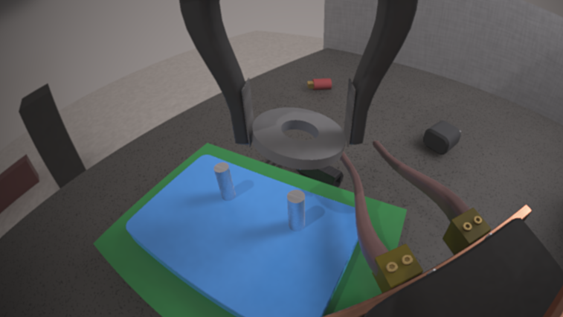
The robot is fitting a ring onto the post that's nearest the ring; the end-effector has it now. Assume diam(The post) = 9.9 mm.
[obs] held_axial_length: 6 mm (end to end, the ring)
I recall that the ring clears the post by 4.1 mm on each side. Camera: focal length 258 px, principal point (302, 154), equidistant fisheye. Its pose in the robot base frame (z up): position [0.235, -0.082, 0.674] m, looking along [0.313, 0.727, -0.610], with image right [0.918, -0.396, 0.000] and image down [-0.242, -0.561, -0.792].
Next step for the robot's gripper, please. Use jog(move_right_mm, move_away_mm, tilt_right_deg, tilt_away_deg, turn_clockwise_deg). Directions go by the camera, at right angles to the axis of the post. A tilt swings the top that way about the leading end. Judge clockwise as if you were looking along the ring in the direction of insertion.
jog(-1.7, -6.5, -9, 0, 0)

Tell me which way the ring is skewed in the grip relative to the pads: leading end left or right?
left

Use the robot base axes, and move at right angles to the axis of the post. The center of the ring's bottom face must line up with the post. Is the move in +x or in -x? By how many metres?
0.004 m -x

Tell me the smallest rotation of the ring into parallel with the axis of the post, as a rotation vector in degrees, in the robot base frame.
[-3, -9, 0]

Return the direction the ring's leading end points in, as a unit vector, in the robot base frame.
[-0.15, 0.05, -0.99]

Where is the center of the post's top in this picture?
(295, 196)

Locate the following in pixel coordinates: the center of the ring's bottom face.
(298, 139)

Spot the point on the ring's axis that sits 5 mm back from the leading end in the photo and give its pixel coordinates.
(299, 130)

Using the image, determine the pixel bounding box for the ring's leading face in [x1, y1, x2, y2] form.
[251, 116, 343, 170]

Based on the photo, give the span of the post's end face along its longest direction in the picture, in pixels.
18

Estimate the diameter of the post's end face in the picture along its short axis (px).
13

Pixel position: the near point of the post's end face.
(296, 203)

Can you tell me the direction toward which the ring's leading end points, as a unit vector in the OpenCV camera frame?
[-0.16, 0.79, 0.59]

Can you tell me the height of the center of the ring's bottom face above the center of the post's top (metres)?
0.033

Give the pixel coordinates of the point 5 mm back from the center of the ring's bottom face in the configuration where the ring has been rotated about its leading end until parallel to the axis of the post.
(298, 130)

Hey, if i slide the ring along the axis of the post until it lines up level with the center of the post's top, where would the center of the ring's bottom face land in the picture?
(298, 187)
